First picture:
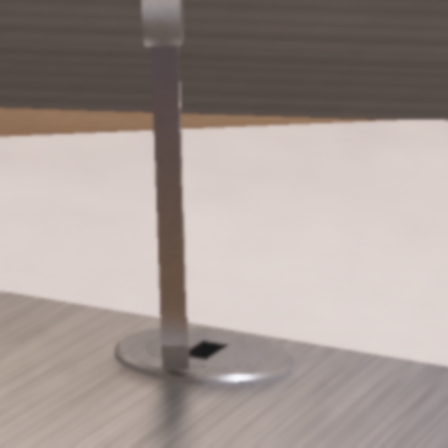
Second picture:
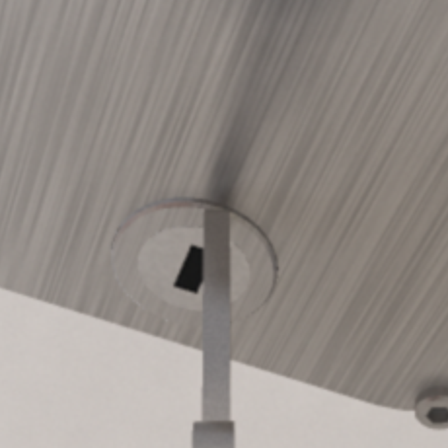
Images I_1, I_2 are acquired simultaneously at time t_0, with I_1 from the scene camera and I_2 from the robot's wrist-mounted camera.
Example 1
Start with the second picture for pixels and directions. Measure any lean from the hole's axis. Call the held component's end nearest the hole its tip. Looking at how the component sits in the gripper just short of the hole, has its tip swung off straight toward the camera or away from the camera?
Its tip has swung 3° toward the camera.
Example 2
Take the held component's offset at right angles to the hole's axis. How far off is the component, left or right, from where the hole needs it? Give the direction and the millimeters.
1.7 mm right
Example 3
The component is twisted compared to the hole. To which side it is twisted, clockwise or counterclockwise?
Counterclockwise
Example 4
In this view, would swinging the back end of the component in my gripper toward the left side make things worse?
No
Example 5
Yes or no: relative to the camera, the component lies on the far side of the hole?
No
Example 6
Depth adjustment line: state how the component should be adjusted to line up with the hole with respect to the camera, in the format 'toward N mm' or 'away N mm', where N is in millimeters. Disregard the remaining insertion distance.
away 8.7 mm
